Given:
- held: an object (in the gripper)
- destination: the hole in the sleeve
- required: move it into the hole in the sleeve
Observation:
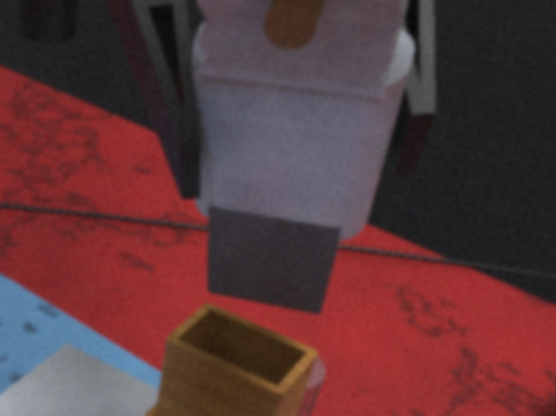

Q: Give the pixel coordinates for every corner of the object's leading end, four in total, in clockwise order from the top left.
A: [226, 245], [331, 264], [317, 314], [210, 293]
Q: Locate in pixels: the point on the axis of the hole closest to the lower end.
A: [255, 293]
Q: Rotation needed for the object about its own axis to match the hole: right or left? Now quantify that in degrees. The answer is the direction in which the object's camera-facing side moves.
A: left, 16°
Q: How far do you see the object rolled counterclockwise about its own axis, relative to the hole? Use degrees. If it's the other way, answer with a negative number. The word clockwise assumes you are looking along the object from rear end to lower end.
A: 16
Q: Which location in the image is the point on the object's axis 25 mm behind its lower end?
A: [283, 176]
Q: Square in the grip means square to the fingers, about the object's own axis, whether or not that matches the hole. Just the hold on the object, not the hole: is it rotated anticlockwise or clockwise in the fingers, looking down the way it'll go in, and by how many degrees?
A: Clockwise, 21°
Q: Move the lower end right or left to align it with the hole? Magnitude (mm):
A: left, 2 mm
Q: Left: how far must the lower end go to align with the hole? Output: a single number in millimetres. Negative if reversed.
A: 2
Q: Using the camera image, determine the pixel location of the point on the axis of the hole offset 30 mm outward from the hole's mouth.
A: [279, 195]
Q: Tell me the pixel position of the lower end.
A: [270, 279]
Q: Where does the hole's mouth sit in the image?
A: [242, 345]
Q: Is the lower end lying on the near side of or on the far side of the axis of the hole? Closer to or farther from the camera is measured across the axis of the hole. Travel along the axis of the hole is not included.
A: far side
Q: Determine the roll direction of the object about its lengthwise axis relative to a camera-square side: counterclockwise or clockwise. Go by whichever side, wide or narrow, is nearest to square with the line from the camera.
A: clockwise
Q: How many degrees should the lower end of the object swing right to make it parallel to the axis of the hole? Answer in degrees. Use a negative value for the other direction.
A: -5
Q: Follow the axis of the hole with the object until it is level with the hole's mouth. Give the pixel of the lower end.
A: [257, 331]
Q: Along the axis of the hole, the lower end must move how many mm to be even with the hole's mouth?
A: 12 mm
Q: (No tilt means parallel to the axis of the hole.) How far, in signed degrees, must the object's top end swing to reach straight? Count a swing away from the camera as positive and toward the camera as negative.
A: +22°
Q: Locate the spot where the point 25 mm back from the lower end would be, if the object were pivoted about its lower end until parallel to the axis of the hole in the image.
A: [306, 142]
